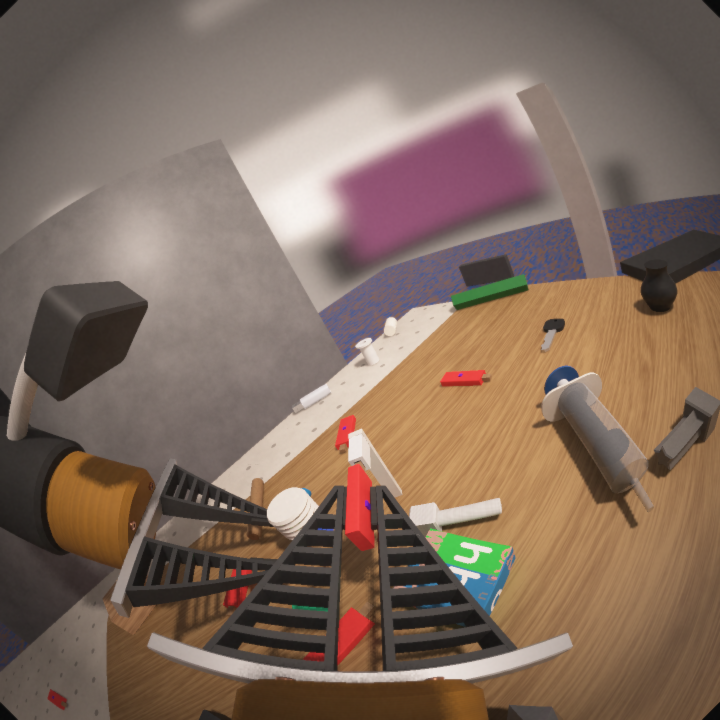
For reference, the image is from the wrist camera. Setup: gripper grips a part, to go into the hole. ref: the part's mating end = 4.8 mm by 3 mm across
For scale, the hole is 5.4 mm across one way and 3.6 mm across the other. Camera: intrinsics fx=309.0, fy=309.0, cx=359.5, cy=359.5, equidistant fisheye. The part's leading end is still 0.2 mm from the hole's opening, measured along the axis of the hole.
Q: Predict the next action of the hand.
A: It's lined up and straight, so guide it straight in.
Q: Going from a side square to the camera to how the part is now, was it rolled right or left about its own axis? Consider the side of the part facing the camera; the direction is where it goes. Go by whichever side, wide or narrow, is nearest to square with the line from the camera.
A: left
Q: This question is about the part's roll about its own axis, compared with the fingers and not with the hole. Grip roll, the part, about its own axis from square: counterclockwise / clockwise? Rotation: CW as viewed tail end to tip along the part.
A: counterclockwise
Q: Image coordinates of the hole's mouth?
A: [359, 465]
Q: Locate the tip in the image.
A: [360, 465]
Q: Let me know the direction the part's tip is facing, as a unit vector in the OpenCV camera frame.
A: [0.00, -0.39, 0.92]
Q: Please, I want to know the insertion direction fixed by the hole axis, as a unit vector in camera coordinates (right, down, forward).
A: [-0.01, -0.38, 0.92]
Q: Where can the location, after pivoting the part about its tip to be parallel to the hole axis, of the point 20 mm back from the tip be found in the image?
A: [360, 496]
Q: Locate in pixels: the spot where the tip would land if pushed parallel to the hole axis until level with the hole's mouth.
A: [360, 465]
